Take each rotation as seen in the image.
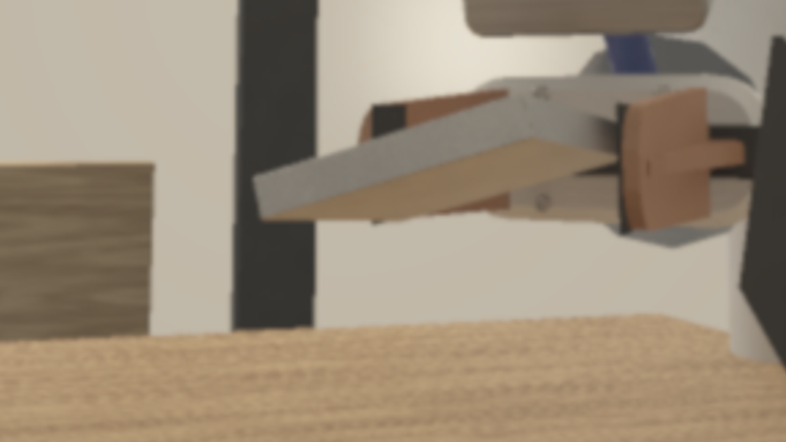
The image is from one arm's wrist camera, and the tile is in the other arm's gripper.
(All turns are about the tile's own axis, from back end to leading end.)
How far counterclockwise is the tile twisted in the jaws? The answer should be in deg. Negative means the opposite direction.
16
